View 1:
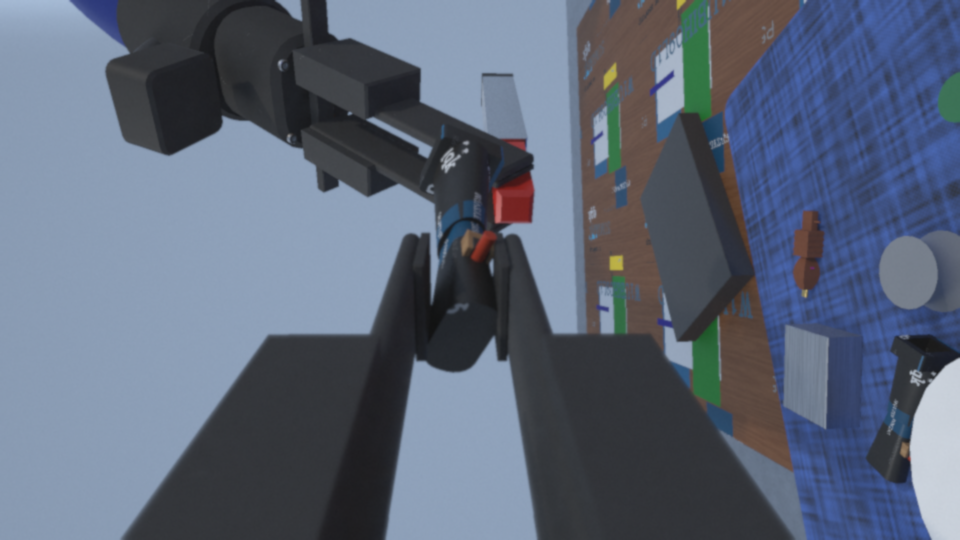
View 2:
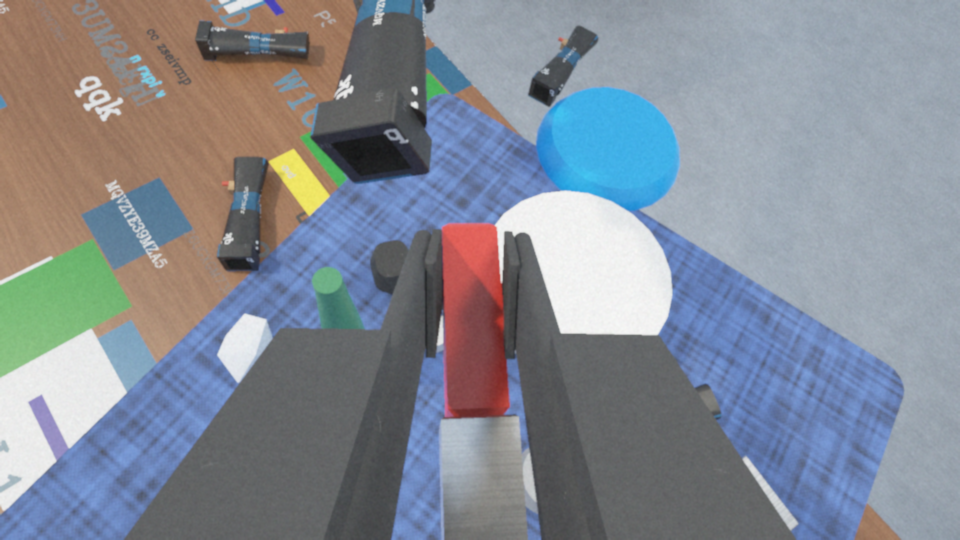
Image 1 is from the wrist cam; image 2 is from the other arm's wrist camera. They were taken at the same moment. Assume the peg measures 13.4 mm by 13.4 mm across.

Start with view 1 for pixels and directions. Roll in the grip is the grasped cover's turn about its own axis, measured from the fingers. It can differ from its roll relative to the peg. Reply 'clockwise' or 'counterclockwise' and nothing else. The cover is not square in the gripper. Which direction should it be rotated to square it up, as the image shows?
counterclockwise

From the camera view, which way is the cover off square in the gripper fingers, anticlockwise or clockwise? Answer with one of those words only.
clockwise

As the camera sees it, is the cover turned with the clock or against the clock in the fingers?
with

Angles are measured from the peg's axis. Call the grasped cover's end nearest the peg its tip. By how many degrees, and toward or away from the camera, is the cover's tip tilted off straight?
5 degrees, toward the camera.

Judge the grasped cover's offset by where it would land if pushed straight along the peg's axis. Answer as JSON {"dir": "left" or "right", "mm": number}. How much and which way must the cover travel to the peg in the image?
{"dir": "right", "mm": 17}

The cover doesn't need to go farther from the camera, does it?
Yes, it does.

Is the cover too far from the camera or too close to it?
Too close to the camera, by 24 mm.

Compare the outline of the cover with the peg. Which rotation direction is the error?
Clockwise

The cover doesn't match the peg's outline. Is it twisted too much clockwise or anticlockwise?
clockwise
